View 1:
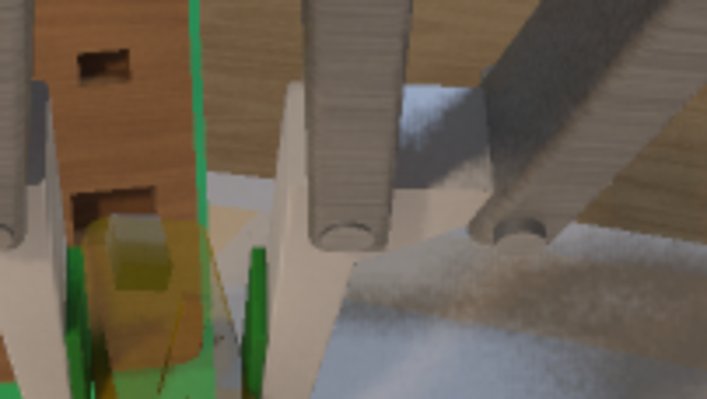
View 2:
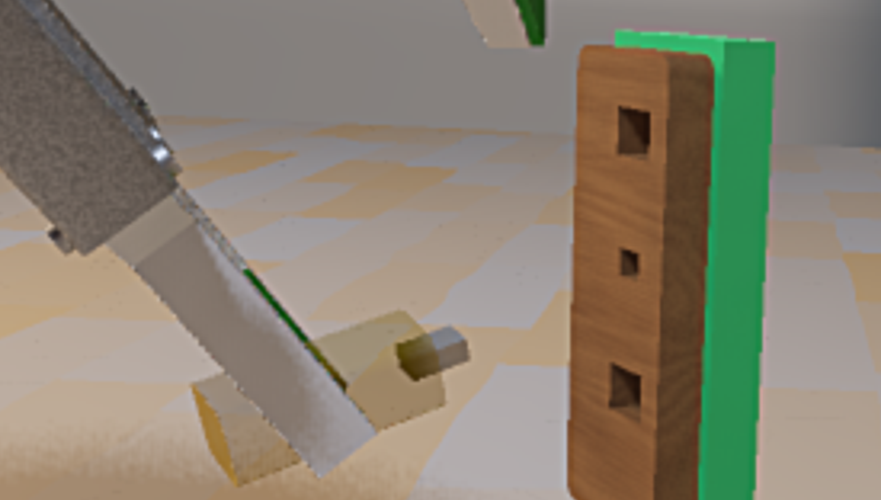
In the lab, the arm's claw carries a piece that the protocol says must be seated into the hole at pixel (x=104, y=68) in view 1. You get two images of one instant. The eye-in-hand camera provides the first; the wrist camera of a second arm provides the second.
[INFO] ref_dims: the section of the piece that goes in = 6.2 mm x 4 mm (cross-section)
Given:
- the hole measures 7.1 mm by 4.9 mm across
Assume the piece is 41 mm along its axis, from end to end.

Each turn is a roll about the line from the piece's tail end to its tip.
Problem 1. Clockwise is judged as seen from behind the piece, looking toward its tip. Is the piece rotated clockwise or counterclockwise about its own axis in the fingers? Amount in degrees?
10° clockwise
